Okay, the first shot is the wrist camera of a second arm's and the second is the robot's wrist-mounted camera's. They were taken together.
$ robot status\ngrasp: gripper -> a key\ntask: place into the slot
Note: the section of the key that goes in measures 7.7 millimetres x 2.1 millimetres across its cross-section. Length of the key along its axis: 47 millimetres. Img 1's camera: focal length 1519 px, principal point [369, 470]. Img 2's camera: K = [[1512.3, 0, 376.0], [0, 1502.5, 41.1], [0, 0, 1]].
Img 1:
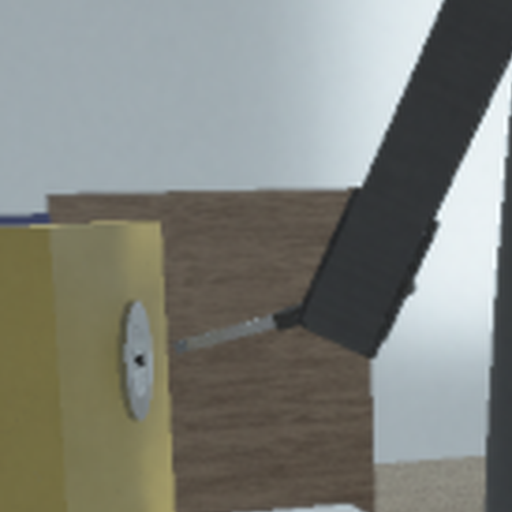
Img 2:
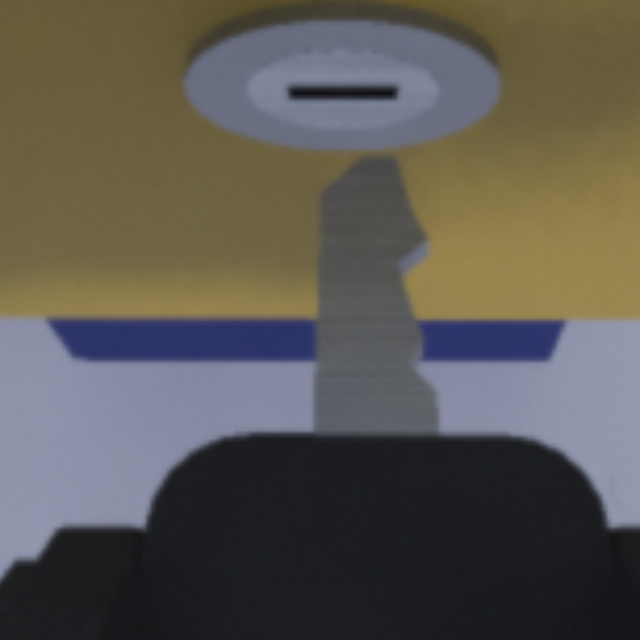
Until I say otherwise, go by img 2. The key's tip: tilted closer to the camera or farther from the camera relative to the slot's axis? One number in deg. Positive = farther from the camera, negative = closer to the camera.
14
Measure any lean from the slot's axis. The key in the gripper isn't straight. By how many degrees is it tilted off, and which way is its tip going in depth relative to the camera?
14°, tip away from the camera
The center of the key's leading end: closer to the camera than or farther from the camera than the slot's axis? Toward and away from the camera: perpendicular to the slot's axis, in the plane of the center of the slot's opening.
Closer
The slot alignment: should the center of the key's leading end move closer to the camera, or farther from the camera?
Farther
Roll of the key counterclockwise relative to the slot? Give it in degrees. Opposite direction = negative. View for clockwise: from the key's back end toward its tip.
0
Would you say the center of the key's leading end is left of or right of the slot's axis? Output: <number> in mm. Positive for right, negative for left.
3
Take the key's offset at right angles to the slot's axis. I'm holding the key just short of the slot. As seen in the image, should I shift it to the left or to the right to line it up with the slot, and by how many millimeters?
To the left, 3 mm
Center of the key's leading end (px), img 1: [176, 347]
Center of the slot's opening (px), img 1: [139, 361]
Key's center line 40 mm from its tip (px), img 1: [379, 292]
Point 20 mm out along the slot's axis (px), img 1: [245, 359]
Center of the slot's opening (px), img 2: [342, 91]
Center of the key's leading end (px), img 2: [378, 165]
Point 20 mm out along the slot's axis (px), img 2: [339, 368]
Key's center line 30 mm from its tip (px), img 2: [376, 605]
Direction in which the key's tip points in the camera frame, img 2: [0.00, -0.76, 0.64]
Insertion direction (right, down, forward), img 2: [0.00, -0.90, 0.44]
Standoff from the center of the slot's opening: 7 mm
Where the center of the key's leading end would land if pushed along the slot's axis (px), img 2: [378, 79]
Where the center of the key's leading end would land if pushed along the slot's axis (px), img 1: [142, 348]
